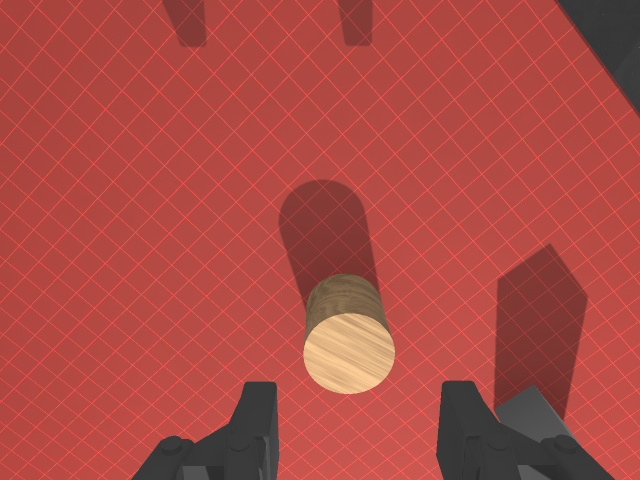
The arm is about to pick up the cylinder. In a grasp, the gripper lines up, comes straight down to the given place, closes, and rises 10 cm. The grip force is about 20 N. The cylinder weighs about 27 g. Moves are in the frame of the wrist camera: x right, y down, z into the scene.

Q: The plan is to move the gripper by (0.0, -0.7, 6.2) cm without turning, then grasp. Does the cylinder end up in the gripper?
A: Yes

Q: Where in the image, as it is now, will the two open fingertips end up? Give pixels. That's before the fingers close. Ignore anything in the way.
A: (290, 347) and (400, 346)

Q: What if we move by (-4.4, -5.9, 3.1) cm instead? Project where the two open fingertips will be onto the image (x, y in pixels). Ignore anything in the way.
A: (158, 215) and (288, 214)

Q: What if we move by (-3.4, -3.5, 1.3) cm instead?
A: (169, 292) and (316, 291)

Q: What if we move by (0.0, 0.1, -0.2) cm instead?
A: (277, 425) and (440, 424)
